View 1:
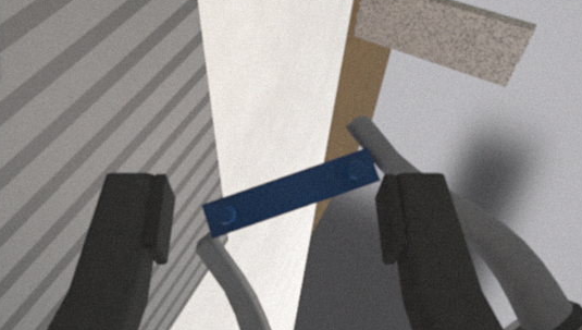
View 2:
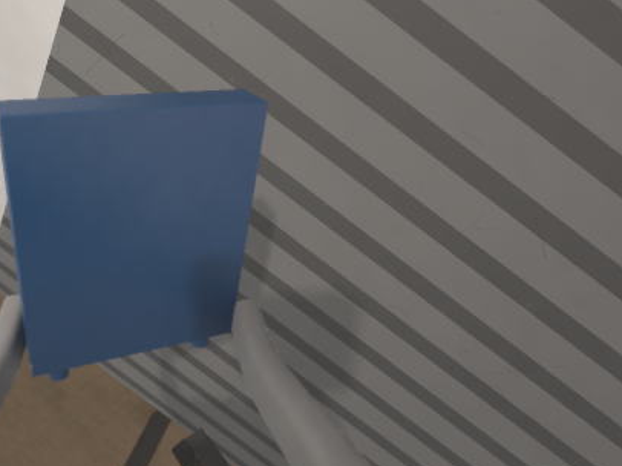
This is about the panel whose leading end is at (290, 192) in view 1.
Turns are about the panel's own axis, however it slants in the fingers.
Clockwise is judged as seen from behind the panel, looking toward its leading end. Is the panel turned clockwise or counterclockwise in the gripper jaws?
counterclockwise

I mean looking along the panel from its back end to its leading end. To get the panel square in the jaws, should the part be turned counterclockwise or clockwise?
clockwise

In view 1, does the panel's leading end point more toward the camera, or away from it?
toward
